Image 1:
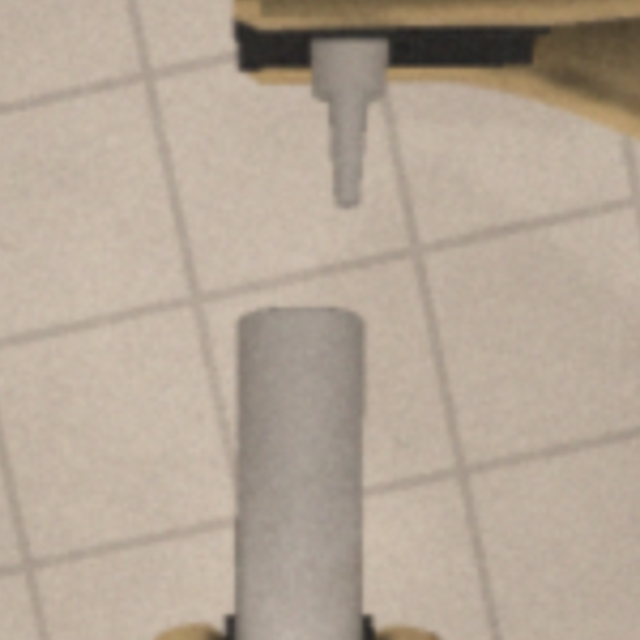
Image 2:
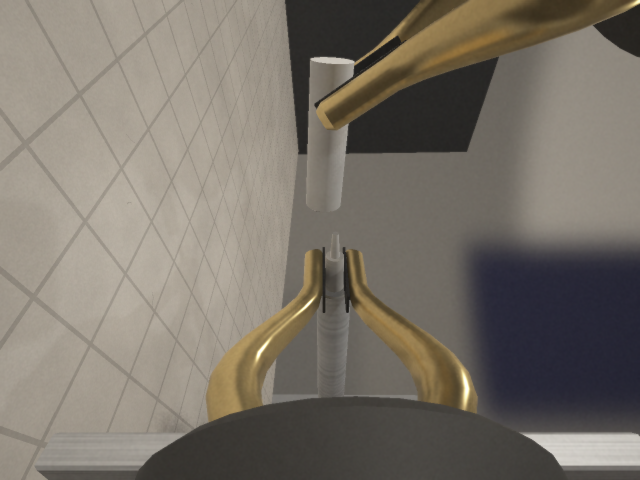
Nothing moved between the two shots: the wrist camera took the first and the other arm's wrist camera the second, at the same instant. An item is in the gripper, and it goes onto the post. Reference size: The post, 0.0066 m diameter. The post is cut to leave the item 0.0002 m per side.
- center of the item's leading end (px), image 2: [323, 204]
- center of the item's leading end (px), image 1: [300, 318]
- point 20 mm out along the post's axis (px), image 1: [343, 458]
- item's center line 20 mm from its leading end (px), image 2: [327, 138]
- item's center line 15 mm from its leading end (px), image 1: [299, 500]
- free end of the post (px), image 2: [335, 233]
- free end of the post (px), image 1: [346, 205]
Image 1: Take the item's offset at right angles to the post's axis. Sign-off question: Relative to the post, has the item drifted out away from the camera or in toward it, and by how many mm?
Out away from the camera, 3.7 mm
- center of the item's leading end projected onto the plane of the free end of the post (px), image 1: [302, 215]
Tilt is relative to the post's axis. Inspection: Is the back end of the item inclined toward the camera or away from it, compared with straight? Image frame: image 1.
The back end is inclined 3° toward the camera.
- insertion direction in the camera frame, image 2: [0.00, 0.82, 0.57]
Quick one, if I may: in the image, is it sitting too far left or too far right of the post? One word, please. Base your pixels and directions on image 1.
left
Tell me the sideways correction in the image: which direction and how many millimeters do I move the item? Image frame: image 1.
Right, 3.6 mm
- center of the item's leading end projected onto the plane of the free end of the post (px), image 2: [323, 227]
